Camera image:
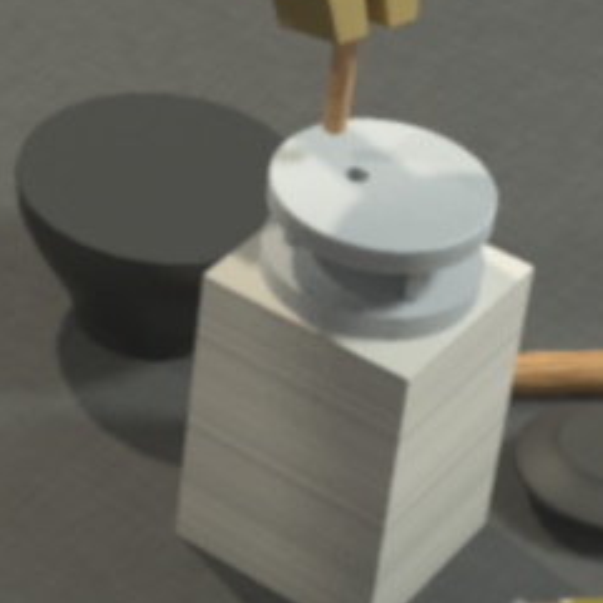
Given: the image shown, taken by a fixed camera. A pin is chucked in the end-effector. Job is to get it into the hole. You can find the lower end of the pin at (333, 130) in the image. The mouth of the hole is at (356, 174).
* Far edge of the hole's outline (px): (357, 167)
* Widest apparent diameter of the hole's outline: 25 px
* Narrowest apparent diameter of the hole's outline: 14 px
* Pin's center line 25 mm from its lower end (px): (345, 47)
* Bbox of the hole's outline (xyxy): [343, 167, 369, 182]
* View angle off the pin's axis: 56 degrees
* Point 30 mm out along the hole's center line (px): (370, 75)
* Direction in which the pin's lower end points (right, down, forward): [-0.04, 0.86, 0.51]
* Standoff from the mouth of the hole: 8.0 mm
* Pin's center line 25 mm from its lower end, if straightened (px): (345, 47)
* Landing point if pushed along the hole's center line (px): (330, 156)
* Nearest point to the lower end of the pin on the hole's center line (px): (360, 148)
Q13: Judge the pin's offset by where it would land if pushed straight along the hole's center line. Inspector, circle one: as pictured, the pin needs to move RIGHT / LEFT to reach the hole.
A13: Right
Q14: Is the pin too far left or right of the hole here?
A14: left
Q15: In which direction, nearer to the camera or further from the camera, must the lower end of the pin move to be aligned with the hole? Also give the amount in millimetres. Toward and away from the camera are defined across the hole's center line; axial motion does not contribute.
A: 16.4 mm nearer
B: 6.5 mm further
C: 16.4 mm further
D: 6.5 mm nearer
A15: D
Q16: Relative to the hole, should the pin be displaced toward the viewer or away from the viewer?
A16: Toward the viewer
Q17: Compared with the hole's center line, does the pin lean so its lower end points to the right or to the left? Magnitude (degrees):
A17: 0 degrees
